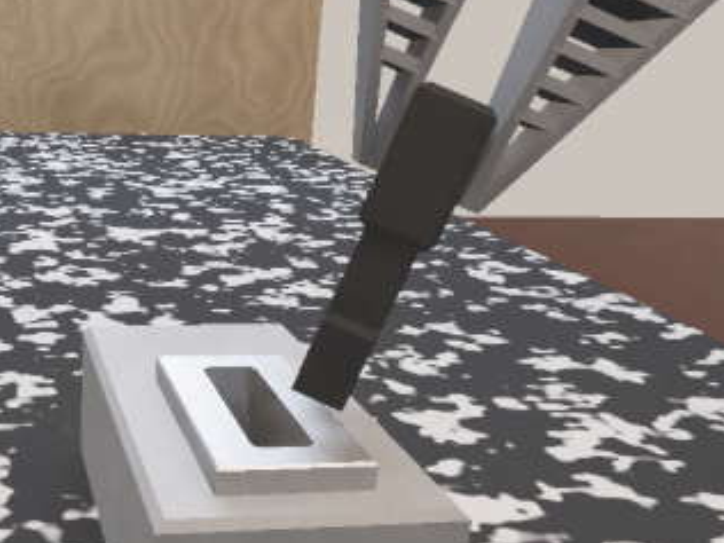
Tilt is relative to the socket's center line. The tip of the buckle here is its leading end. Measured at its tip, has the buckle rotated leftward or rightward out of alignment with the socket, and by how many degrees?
Leftward, 20°
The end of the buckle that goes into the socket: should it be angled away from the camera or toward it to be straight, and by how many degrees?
Away from the camera, 5°
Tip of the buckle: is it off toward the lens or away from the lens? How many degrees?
Toward the lens, 5°
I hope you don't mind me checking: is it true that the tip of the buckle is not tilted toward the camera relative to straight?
No
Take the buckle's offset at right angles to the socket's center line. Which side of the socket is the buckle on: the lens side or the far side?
the far side
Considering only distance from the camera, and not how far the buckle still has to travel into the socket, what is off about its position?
It is too far from the camera
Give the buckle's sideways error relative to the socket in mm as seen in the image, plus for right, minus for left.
+9.6 mm
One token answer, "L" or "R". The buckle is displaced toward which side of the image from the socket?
R
